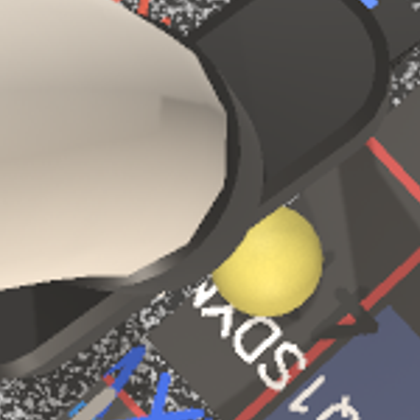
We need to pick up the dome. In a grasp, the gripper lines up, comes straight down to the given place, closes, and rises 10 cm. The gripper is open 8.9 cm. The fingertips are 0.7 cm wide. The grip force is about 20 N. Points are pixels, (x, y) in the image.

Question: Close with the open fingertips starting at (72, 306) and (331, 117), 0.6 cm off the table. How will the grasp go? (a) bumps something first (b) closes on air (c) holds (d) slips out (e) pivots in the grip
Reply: b
